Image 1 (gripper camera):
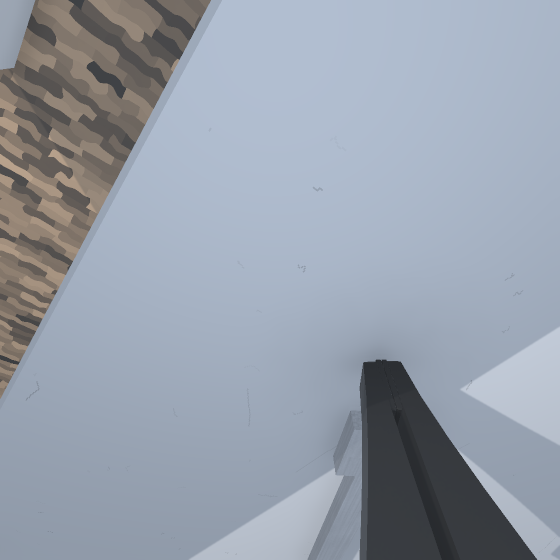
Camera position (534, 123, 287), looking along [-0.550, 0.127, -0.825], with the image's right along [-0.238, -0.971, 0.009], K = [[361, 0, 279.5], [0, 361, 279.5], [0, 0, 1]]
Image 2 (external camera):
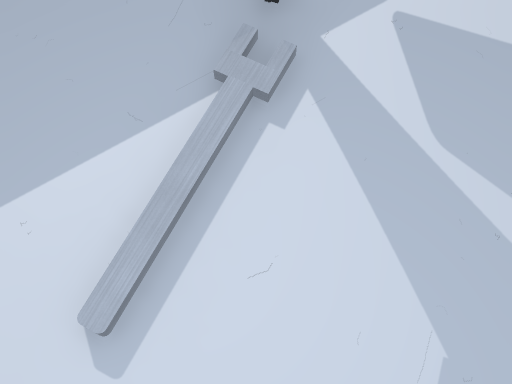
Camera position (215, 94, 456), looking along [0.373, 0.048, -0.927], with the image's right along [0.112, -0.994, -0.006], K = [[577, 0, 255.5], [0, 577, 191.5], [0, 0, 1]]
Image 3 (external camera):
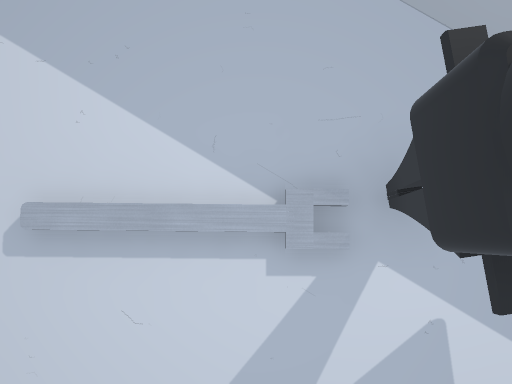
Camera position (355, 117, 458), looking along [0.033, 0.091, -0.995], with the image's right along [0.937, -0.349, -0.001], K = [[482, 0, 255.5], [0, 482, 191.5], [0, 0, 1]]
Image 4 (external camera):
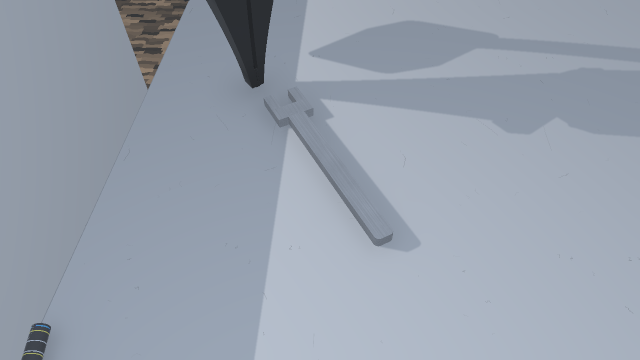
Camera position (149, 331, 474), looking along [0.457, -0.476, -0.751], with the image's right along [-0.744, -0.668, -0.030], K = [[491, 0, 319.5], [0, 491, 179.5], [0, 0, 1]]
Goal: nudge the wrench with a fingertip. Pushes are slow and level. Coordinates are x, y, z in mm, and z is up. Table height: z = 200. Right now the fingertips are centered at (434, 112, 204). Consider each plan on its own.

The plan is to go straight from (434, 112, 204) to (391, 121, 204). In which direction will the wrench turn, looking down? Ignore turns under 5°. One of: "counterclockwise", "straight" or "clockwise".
straight

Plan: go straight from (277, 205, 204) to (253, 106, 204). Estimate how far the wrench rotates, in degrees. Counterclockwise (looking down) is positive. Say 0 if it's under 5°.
36

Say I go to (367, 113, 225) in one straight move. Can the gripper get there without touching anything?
Yes.

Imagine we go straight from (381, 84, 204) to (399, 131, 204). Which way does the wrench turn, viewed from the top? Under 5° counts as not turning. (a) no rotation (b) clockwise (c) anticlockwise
c

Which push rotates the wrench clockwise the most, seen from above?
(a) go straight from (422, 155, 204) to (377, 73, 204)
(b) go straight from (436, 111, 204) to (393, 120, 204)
(a)

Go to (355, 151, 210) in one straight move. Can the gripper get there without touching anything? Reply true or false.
false
